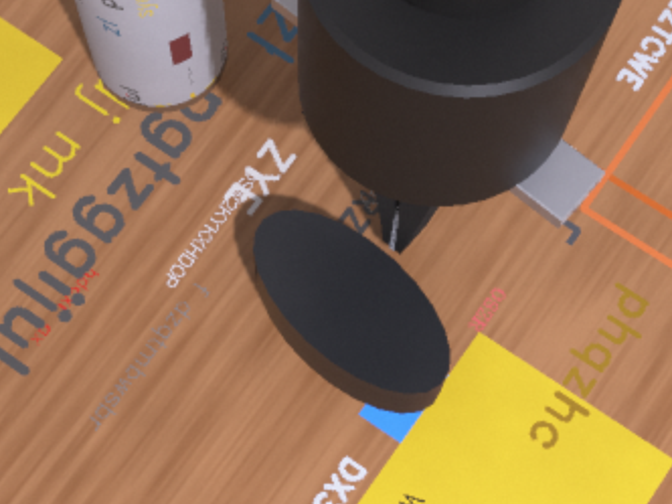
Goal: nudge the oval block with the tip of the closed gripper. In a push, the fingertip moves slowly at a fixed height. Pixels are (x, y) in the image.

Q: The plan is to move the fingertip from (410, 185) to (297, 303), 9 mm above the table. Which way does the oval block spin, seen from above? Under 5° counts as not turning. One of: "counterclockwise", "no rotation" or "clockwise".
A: counterclockwise
